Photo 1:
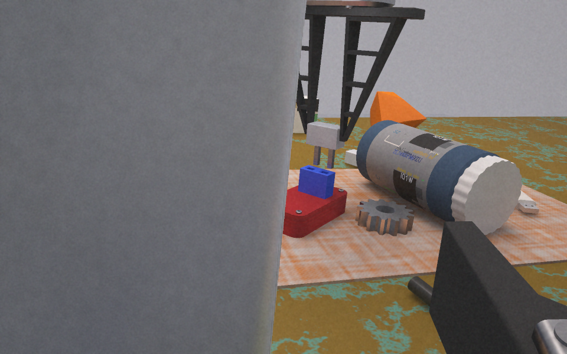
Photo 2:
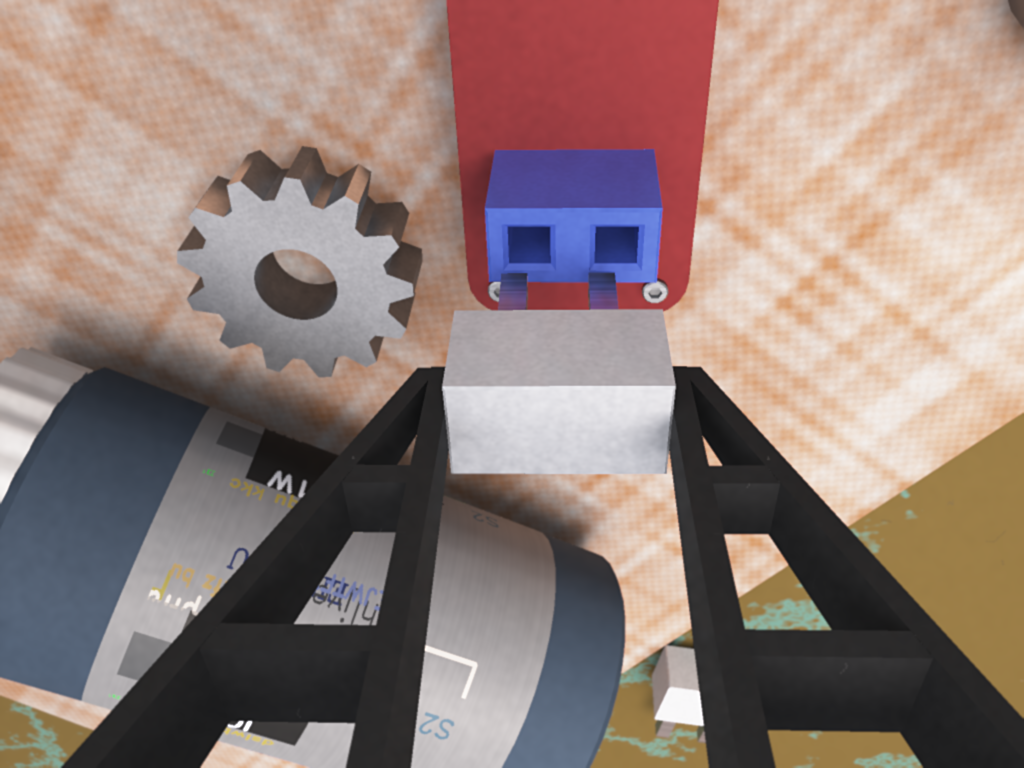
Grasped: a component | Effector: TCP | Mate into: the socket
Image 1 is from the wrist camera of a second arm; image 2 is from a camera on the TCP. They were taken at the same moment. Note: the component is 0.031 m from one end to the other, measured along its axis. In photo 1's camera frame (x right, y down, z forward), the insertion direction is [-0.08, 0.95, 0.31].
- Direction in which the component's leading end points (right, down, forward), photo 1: [-0.05, 0.95, 0.31]
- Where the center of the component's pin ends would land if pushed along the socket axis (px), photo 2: (558, 273)
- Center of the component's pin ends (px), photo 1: (323, 166)
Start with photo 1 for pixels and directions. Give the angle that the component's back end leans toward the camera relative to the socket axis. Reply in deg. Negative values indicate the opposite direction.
0
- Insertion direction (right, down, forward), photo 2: [0.06, -0.63, 0.77]
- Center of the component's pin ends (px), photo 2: (557, 284)
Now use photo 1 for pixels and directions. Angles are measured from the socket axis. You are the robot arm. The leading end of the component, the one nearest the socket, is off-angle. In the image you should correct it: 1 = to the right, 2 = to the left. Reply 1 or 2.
2
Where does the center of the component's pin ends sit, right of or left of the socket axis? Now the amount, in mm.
Right, 3.8 mm
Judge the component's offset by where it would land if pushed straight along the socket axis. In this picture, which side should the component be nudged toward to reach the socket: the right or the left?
It should be nudged toward the left.
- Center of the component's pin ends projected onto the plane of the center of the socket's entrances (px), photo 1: (322, 169)
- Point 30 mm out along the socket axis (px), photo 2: (570, 386)
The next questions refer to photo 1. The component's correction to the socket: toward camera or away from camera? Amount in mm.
Toward camera, 2.7 mm.
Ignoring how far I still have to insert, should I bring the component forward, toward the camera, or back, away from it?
I should bring it forward.
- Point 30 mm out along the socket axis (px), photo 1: (322, 130)
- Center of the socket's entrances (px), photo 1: (317, 169)
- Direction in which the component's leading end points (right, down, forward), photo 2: [0.04, -0.62, 0.78]
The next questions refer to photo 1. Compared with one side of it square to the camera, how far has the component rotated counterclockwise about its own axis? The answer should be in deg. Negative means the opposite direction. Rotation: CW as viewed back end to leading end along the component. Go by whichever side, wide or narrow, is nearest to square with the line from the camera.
-29
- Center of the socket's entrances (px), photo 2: (572, 247)
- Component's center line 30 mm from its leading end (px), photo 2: (558, 426)
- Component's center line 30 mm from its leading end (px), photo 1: (326, 126)
